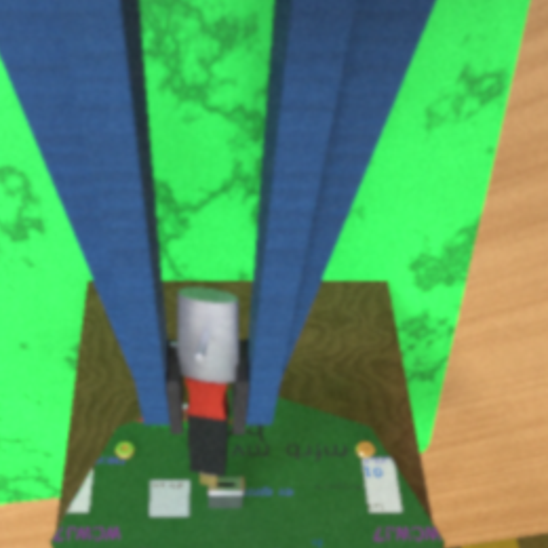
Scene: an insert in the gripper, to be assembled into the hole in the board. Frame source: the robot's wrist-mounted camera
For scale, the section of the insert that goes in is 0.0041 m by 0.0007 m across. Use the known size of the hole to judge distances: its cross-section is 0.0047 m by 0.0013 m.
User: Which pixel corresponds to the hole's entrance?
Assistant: (225, 484)

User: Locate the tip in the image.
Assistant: (208, 483)

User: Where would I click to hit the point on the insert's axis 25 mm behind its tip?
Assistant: (208, 419)

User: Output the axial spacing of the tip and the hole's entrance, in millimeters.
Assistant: 0.3

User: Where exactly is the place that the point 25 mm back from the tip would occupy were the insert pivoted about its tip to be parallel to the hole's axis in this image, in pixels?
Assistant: (208, 419)

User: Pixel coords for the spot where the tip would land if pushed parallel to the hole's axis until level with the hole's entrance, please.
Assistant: (208, 484)

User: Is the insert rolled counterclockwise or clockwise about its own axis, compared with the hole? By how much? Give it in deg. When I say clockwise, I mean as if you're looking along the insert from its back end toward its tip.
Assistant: Unclear from this view: probably between 24° clockwise and 10° counterclockwise. A closer look or another angle would help.

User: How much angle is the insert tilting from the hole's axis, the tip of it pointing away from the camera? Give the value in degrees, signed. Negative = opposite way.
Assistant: 0

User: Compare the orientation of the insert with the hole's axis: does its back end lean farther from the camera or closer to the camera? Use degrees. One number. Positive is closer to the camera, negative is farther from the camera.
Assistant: 0

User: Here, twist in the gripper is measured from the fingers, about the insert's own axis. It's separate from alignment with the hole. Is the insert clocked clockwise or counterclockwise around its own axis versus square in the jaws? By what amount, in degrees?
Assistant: Can't tell exactly from this view: probably between 38° clockwise and 5° clockwise. I'd look again from closer, or from another side.

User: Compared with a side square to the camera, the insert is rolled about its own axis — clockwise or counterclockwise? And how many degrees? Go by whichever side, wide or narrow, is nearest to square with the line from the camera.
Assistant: Unclear from this view: probably between 32° clockwise and 2° counterclockwise. A closer look or another angle would help.
